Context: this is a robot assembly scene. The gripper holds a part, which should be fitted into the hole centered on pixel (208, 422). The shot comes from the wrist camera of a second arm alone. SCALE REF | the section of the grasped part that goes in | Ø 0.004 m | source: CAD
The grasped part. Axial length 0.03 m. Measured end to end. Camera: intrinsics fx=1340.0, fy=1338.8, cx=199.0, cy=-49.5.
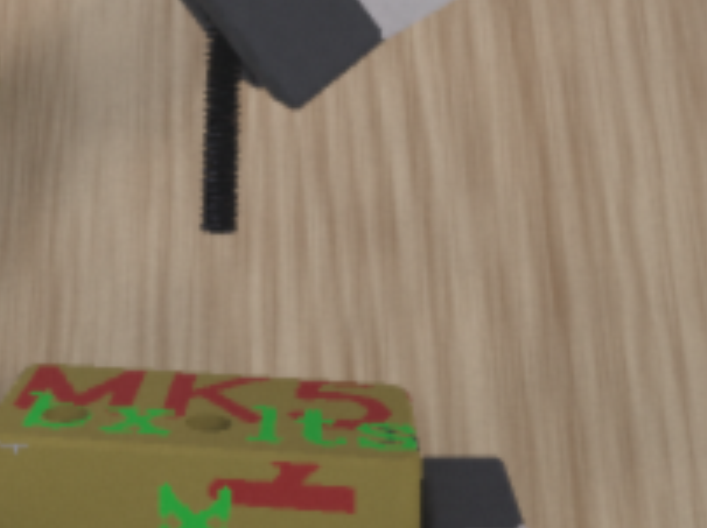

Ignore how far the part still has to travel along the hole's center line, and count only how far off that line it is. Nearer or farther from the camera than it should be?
nearer
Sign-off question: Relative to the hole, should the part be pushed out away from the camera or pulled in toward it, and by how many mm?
Out away from the camera, 6.5 mm
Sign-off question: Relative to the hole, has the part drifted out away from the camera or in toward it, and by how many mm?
In toward the camera, 6.5 mm
